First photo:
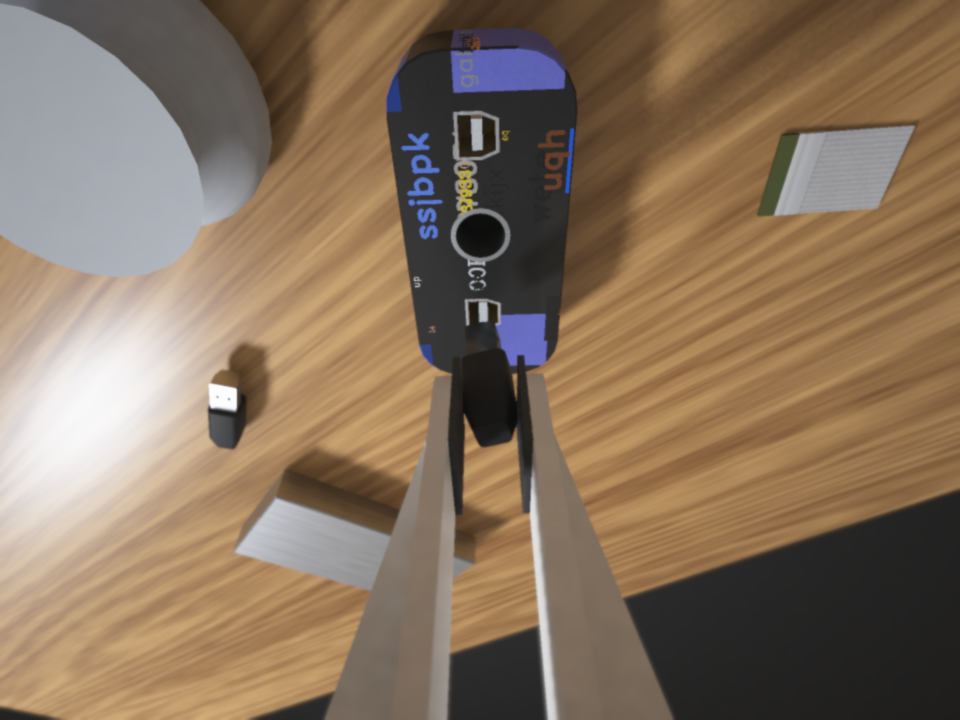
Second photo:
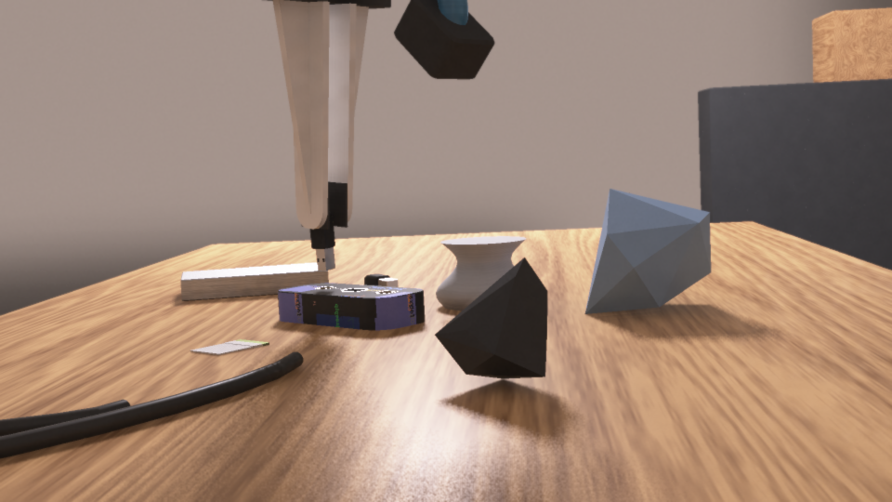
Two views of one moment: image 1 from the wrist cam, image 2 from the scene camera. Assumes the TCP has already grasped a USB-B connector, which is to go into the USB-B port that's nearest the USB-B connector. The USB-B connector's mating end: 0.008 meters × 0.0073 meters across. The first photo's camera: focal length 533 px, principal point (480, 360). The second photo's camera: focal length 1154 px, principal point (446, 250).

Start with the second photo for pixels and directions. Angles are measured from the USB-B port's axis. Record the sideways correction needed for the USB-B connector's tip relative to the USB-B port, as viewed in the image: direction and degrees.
Left, 2°
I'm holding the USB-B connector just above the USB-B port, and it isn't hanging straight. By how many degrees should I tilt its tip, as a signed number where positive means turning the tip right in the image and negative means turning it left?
-2°
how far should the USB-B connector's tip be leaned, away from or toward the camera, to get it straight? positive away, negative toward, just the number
-2°
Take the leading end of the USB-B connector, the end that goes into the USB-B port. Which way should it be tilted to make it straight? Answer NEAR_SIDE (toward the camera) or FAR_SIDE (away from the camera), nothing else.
NEAR_SIDE
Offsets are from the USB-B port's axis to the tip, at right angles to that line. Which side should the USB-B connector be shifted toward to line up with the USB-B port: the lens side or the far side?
the far side
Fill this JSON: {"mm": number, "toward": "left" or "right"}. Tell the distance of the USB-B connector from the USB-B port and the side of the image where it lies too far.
{"mm": 1.0, "toward": "right"}
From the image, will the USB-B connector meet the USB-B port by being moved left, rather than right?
Yes
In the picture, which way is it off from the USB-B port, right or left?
right
